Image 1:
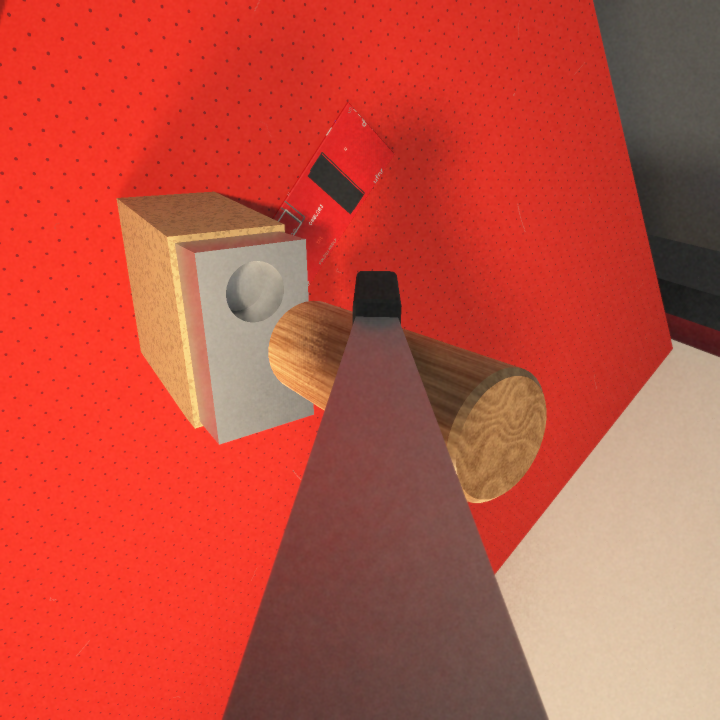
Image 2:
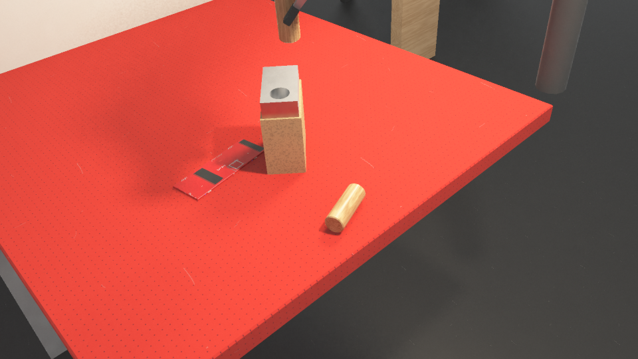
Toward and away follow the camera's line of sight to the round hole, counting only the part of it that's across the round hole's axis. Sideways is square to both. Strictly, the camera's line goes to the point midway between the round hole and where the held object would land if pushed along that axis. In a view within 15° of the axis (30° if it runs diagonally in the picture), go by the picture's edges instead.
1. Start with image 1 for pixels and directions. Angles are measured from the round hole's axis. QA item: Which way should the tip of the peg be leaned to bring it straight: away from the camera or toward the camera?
The tip should be leaned 2.0° toward the camera.

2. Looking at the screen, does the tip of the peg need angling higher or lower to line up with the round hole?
Higher

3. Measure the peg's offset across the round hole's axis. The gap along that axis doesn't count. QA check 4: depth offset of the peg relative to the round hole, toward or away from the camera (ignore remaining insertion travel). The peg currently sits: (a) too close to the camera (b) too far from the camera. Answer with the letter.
a

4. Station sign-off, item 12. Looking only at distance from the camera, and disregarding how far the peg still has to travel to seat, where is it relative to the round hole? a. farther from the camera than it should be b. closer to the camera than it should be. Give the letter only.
b

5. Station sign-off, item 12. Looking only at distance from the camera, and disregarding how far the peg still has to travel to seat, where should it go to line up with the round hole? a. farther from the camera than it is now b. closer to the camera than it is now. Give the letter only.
a
